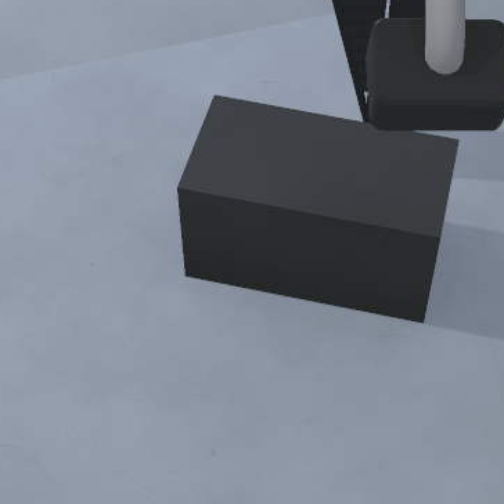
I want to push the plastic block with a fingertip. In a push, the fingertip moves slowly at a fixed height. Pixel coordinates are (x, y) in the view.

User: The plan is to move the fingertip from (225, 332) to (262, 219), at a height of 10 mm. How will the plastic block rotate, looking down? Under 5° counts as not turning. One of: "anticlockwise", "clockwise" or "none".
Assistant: clockwise
